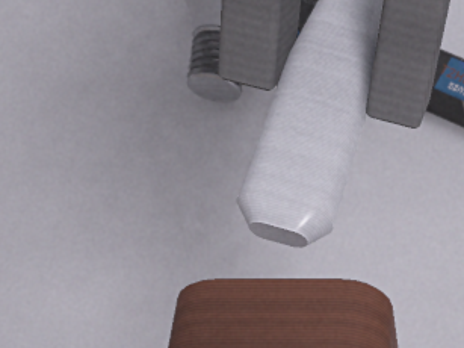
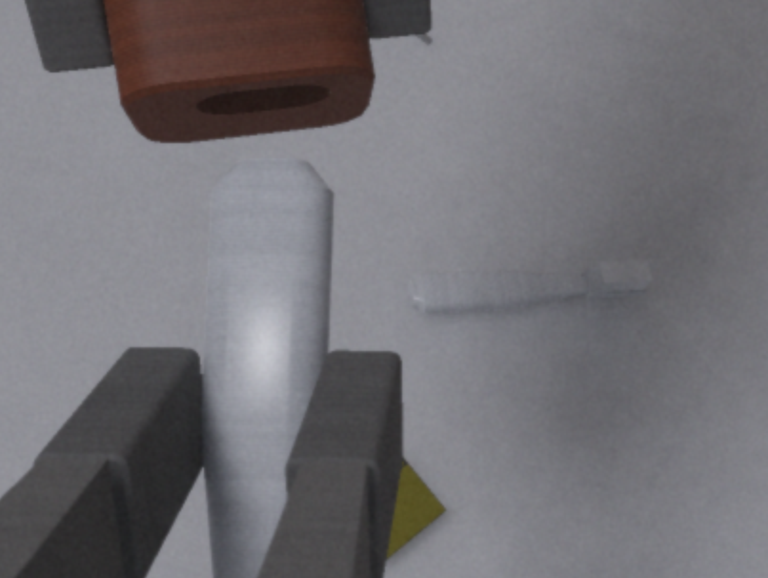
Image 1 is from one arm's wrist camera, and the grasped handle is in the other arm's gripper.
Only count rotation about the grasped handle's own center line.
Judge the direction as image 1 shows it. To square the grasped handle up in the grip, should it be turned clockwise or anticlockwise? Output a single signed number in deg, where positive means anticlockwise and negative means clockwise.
+3.3
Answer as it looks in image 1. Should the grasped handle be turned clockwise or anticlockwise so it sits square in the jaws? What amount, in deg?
anticlockwise, 3.3°
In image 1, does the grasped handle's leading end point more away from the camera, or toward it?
toward
